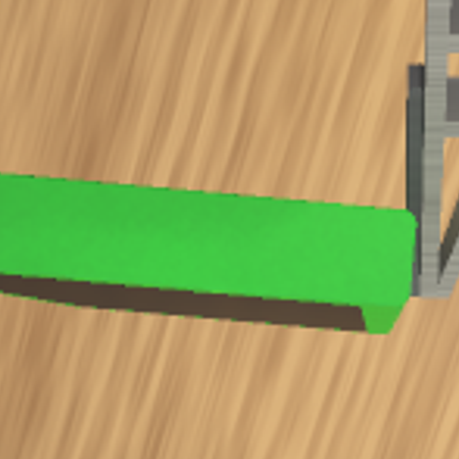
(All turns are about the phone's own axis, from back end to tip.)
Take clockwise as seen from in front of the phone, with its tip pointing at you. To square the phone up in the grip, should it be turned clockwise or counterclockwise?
Clockwise

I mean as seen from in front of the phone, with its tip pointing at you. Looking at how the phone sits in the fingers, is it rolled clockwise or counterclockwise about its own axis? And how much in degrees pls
Counterclockwise, 5°
